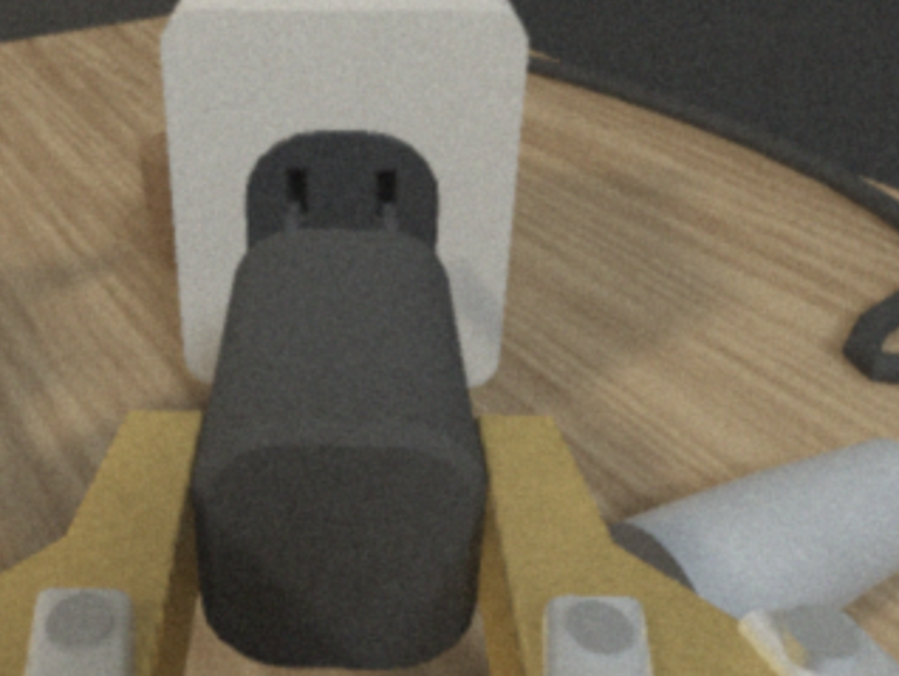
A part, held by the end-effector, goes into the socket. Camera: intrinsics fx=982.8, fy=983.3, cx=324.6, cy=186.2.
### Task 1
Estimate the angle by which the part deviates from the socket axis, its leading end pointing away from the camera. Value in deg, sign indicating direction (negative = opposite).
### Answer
0.0
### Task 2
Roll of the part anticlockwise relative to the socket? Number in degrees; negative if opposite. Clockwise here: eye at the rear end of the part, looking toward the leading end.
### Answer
0.0
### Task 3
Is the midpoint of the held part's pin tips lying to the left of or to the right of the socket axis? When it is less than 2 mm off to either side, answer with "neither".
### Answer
neither
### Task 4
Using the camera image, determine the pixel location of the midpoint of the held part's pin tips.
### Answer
(341,255)
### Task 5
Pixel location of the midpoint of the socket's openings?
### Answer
(341,226)
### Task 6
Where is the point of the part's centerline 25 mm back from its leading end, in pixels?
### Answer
(340,364)
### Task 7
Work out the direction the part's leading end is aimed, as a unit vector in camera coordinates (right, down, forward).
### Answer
[0.02, -0.44, 0.90]
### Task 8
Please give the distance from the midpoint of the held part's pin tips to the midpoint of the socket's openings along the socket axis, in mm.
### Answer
8.7
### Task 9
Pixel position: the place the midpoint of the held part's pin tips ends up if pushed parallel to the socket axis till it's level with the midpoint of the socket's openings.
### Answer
(341,225)
